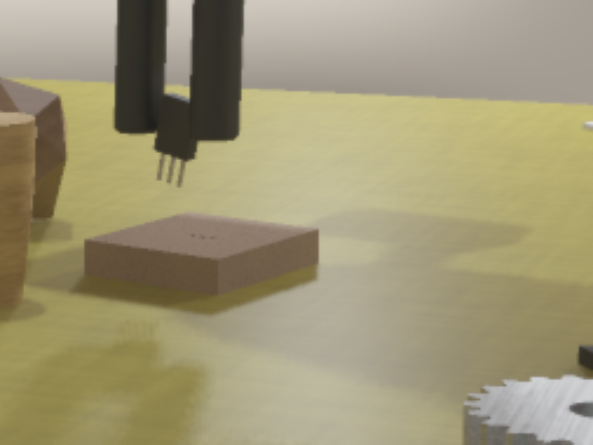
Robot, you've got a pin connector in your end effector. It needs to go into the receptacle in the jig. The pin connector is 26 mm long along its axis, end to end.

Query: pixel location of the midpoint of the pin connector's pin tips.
(168, 183)
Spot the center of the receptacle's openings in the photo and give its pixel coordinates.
(202, 236)
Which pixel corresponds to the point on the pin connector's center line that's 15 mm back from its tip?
(177, 134)
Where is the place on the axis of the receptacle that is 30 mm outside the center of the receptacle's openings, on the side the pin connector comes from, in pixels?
(203, 134)
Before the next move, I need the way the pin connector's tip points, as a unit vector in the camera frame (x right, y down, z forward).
[-0.12, 0.94, 0.32]
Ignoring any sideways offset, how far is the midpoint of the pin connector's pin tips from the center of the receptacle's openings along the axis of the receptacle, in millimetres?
15.7 mm
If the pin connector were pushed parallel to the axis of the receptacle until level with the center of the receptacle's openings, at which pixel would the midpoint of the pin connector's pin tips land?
(168, 236)
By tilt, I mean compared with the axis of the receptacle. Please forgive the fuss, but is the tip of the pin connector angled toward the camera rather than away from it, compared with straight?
No
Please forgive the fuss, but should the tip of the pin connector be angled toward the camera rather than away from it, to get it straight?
Yes
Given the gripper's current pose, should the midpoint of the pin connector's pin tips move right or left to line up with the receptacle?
Right
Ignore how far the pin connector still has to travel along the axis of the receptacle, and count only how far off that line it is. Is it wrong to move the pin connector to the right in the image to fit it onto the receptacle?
No
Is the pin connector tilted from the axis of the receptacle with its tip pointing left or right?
Left
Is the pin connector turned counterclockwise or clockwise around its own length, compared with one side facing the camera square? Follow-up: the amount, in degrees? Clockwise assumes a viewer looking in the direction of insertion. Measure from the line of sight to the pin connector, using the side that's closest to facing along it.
Unclear from this view: probably between 61° clockwise and 22° clockwise. A closer look or another angle would help.
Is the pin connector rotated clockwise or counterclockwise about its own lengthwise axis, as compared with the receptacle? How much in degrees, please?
Hard to tell from this view: probably between 9° clockwise and 30° counterclockwise. I'd look again from closer, or from another side.
